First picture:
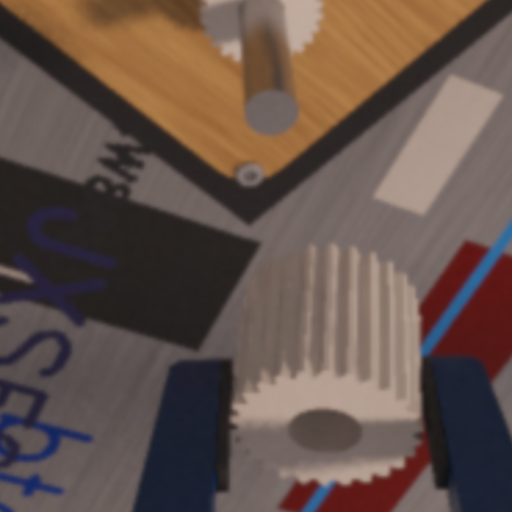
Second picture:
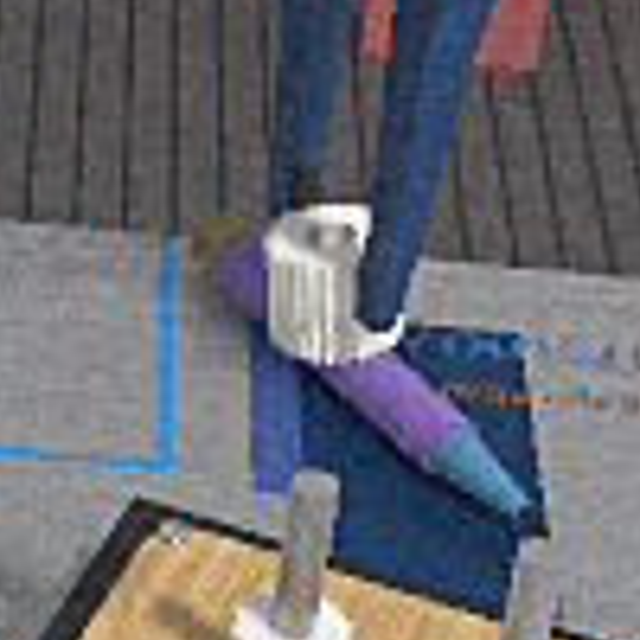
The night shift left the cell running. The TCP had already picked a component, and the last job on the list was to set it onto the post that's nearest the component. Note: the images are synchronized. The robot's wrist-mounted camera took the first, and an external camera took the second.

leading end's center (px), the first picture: (330, 303)
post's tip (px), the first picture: (271, 113)
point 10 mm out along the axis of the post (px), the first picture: (274, 145)
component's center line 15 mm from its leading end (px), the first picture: (326, 391)
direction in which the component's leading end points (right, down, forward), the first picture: [0.07, -0.60, 0.80]
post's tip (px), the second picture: (316, 484)
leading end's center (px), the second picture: (336, 330)
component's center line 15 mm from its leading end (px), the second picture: (333, 262)
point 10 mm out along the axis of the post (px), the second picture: (322, 444)
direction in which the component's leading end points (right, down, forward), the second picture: [0.06, 0.86, 0.50]
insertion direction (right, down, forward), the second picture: [-0.11, 0.83, 0.55]
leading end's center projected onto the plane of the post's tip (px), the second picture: (307, 506)
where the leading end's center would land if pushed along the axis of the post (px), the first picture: (306, 135)

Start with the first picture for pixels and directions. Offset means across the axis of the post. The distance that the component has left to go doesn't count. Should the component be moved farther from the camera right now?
No

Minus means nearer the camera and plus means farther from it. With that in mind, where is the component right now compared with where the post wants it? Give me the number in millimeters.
+5.7 mm

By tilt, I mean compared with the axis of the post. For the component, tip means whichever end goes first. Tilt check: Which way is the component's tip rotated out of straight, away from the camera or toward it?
The tip is rotated 6.4° toward the camera.

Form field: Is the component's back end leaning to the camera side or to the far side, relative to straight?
The back end leans 6.4° to the far side.

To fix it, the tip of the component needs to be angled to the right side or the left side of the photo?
It needs to be angled to the left side.

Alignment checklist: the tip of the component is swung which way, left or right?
right

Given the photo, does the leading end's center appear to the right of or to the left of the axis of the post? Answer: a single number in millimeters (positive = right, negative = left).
5.7

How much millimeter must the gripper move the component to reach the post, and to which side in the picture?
5.7 mm to the left
